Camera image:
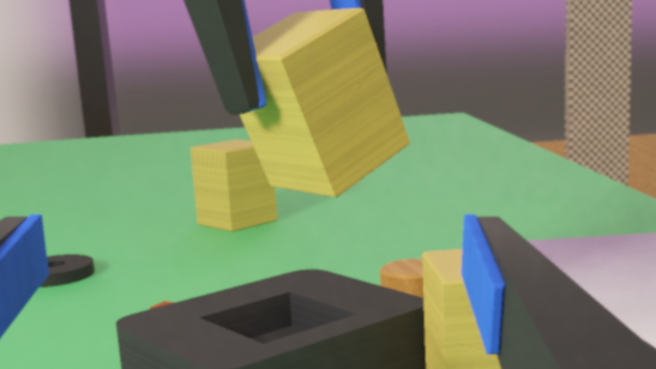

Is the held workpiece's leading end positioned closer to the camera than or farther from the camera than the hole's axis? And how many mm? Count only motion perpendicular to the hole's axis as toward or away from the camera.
15.2 mm farther
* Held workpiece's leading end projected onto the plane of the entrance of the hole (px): [347, 295]
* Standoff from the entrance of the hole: 40.1 mm
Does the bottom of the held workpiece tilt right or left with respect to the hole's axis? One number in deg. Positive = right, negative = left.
17.3
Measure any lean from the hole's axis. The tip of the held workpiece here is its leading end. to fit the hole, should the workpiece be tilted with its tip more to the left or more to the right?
left
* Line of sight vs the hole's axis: 71.9°
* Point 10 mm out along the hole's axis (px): [275, 282]
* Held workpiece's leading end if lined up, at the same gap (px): [267, 180]
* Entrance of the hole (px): [277, 315]
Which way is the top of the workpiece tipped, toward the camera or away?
toward
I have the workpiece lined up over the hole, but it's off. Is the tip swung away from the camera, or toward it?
Away from the camera.
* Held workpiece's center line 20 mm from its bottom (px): [316, 106]
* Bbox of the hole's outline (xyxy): [198, 291, 357, 343]
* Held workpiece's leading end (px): [340, 167]
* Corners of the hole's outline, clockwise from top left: [198, 317], [289, 291], [357, 314], [263, 343]
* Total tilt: 21.3°
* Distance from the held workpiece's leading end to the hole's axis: 26.2 mm
